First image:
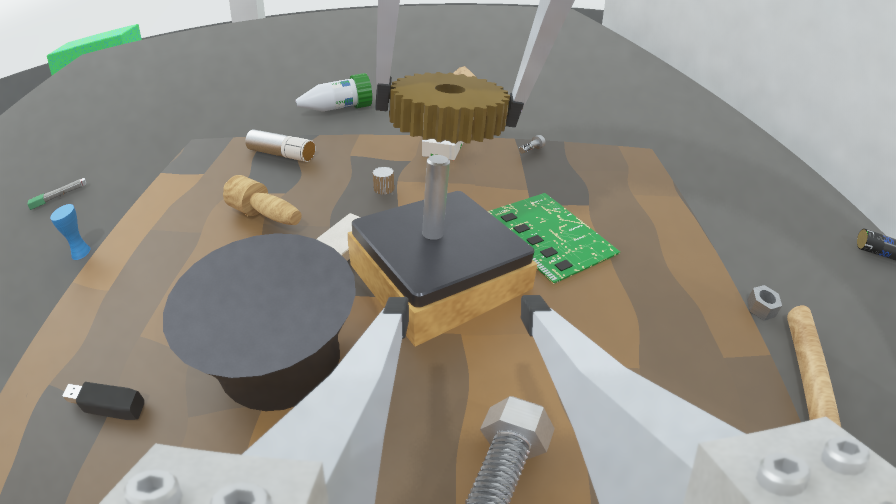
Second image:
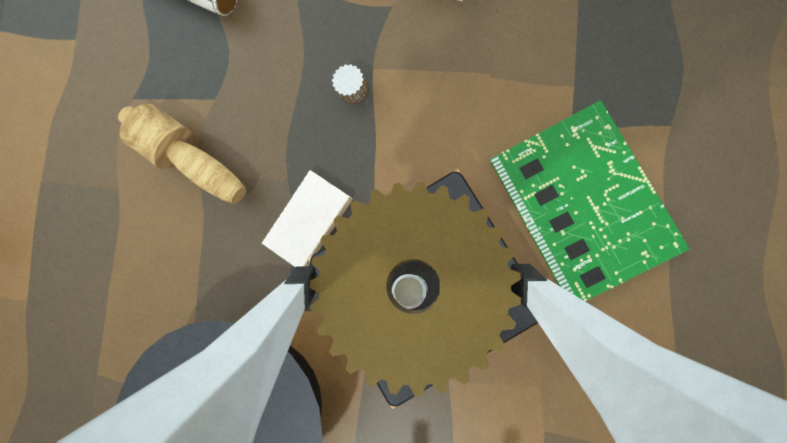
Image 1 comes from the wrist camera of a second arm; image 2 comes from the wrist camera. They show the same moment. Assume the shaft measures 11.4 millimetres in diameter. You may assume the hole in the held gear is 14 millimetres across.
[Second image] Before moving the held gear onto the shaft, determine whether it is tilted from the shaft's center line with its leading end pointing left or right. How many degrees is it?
0.0 deg
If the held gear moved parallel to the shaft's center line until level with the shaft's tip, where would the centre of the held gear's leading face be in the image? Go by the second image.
(417, 284)
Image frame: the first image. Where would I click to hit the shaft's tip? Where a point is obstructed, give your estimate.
(438, 159)
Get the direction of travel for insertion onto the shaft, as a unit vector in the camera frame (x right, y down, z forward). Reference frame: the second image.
[0.08, 0.11, 0.99]
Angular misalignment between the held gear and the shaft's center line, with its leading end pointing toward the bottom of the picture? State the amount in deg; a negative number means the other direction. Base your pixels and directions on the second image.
0.0
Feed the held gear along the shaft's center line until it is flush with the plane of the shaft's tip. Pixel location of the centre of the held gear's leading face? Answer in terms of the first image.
(444, 157)
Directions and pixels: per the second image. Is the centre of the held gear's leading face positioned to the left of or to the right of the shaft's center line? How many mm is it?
2.9 mm right
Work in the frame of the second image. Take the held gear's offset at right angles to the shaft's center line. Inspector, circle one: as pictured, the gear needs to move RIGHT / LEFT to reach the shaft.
Left
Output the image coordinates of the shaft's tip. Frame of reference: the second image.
(408, 291)
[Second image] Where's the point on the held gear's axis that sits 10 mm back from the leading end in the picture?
(414, 286)
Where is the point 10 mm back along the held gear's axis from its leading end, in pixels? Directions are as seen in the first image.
(449, 99)
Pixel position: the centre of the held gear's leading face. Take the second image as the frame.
(415, 285)
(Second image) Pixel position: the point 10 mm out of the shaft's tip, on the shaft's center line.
(407, 292)
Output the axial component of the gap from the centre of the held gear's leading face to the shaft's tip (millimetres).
19.9
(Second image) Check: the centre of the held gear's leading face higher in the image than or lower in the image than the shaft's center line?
higher
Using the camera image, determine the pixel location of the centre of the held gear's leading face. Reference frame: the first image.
(447, 119)
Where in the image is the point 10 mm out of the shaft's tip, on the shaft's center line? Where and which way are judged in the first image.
(440, 140)
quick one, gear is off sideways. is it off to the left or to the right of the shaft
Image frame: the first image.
to the right
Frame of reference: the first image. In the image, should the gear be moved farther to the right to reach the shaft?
No
